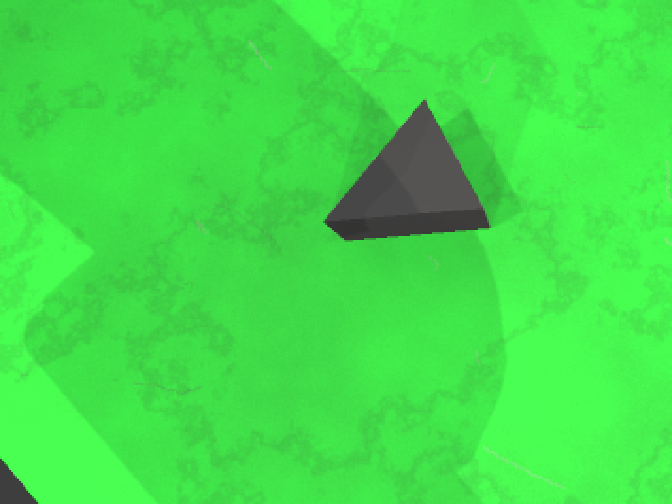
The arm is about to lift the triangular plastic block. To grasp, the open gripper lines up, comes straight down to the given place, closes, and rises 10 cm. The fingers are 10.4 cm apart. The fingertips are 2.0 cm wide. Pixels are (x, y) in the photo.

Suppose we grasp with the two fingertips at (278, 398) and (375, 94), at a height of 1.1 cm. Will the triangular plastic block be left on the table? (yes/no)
yes
